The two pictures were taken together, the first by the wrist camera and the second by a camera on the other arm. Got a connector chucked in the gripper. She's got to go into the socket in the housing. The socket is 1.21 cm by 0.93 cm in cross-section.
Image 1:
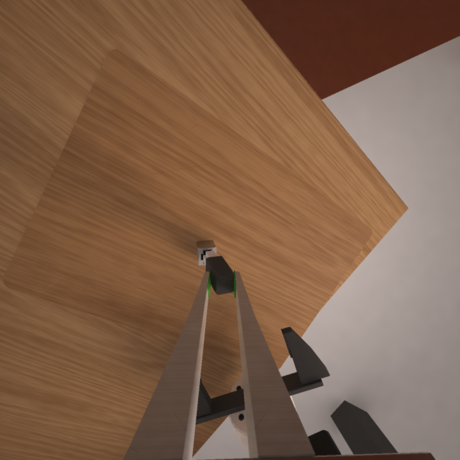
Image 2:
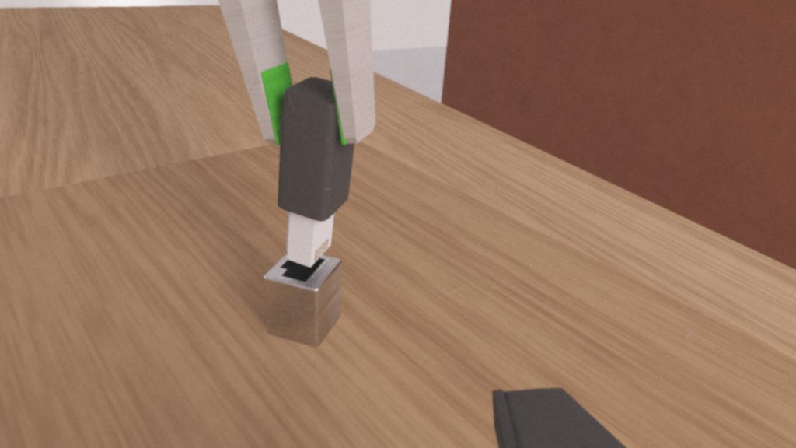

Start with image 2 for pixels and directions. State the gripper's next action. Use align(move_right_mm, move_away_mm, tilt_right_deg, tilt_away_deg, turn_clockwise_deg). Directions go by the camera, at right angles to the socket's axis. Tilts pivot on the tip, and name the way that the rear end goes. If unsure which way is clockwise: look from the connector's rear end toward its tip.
align(-1.5, -0.3, -5, 4, -1)
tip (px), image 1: (209, 257)
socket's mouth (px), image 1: (207, 256)
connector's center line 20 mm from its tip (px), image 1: (215, 267)
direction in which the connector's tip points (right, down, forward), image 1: [-0.32, -0.28, 0.90]
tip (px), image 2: (309, 252)
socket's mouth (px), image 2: (303, 267)
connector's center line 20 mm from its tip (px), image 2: (315, 185)
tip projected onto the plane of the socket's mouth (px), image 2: (309, 266)
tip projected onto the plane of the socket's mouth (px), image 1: (209, 255)
